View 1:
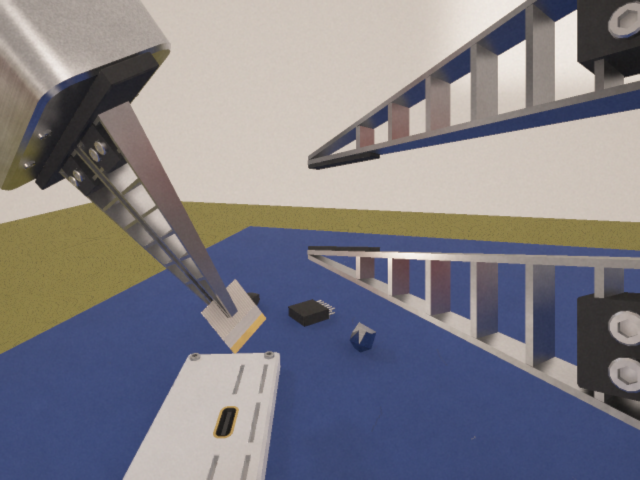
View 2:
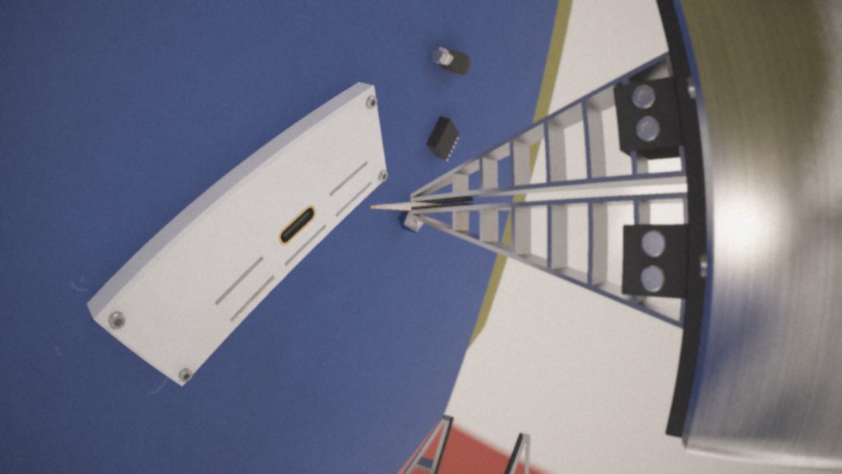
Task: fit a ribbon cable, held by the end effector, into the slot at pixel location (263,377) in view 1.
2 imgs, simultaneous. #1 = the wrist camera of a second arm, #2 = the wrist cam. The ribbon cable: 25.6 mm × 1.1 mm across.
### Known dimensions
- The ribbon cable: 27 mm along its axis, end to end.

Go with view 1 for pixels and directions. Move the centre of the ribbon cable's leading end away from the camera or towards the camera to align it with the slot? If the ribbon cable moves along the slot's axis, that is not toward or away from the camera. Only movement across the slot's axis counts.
Towards
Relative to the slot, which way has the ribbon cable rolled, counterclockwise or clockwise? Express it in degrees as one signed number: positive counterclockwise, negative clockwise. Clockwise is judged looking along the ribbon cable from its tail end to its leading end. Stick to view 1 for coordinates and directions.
-40
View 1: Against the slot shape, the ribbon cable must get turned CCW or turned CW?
CCW
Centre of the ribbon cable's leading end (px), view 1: (250, 335)
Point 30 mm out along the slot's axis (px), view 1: (260, 326)
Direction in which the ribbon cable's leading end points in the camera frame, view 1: [0.54, 0.79, 0.27]
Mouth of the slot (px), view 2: (354, 198)
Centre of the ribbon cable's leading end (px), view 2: (395, 208)
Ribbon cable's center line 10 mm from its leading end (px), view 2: (409, 207)
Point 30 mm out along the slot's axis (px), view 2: (405, 221)
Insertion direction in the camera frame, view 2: [-0.83, -0.39, 0.40]
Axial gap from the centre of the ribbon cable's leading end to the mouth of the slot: 25 mm
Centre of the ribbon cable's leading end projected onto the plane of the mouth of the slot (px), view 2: (353, 190)
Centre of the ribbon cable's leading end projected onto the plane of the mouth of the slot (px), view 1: (253, 377)
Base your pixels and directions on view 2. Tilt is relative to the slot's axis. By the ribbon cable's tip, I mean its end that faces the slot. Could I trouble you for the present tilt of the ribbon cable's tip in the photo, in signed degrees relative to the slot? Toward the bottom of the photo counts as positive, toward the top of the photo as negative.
+17°
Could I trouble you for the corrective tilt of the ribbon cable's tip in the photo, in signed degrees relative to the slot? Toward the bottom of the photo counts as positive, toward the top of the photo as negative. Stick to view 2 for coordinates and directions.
-17°
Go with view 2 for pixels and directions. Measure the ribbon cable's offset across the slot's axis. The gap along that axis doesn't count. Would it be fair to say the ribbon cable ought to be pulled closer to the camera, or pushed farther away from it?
pushed
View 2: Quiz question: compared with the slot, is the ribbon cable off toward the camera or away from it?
Toward it
